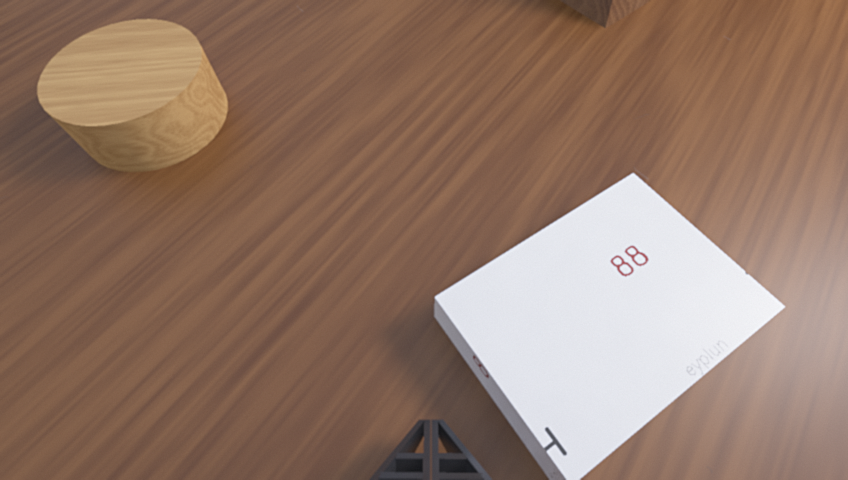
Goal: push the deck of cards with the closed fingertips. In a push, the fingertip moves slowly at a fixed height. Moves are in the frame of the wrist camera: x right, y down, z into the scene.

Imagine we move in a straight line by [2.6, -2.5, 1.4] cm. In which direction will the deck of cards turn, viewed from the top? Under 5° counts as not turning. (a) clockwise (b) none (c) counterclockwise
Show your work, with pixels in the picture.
The push goes from [431, 426] to [513, 326].
In the picture, it goes mostly up.
The center of mass is at [598, 311].
The push's line passes left of the center of mass.
Pushing up, left of the center of mass, turns it clockwise.
Answer: a

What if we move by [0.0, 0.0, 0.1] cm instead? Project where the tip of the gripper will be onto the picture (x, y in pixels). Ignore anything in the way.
[431, 425]

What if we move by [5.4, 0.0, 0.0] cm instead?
[628, 425]

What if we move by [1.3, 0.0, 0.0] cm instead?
[478, 426]

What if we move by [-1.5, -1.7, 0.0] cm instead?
[376, 366]
